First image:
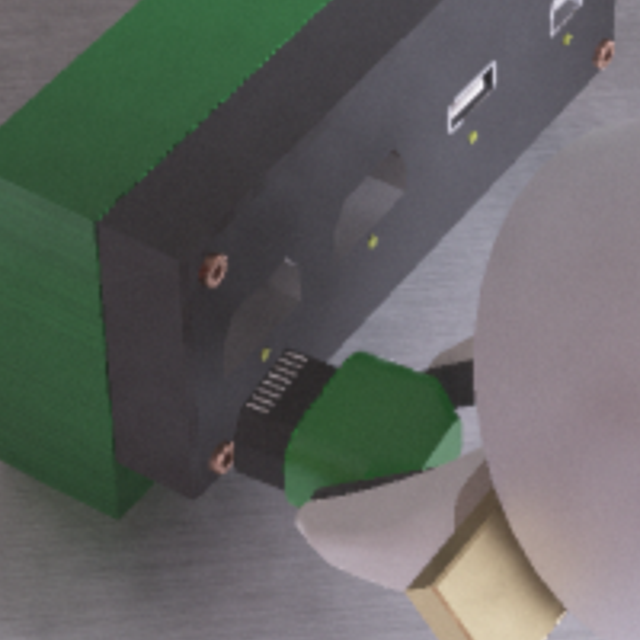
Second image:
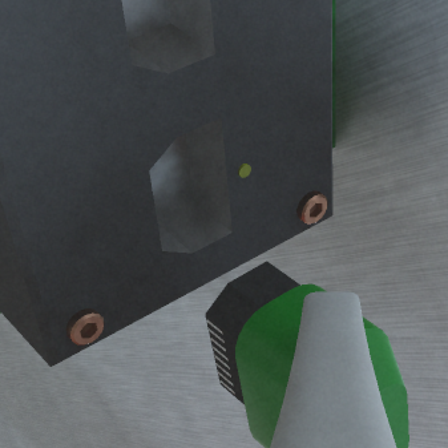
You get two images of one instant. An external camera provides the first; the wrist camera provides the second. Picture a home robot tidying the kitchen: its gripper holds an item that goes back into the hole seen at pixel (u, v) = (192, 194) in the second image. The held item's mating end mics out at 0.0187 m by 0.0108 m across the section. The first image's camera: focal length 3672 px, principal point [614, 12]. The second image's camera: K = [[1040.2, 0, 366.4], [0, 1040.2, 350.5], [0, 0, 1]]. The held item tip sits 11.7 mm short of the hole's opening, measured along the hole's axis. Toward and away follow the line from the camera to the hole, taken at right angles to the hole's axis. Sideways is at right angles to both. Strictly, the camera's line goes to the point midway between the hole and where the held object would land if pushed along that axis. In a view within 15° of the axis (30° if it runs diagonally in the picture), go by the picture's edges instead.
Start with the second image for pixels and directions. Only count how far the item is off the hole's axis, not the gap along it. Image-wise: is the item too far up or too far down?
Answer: Too far down

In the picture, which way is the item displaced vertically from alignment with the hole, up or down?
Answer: Down

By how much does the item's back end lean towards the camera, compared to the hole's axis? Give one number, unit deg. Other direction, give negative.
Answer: +5

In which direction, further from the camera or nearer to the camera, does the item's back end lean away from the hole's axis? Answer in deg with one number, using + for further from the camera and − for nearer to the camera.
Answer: -5

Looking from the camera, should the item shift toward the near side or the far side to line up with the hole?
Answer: Near side

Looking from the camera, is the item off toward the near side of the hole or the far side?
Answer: Far side

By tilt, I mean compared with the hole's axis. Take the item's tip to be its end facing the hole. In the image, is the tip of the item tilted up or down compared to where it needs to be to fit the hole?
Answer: down

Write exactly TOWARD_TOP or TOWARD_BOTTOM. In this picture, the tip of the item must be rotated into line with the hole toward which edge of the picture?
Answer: TOWARD_TOP
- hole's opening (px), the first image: [262, 312]
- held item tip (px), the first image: [264, 402]
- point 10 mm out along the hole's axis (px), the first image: [317, 338]
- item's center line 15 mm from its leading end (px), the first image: [356, 437]
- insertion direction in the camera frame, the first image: [-0.86, -0.36, 0.38]
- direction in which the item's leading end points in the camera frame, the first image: [-0.90, -0.30, 0.31]
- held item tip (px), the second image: [243, 330]
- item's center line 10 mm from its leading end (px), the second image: [288, 365]
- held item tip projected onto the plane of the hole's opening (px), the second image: [194, 286]
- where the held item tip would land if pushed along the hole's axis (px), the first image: [198, 370]

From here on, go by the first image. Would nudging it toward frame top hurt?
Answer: No

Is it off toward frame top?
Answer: No
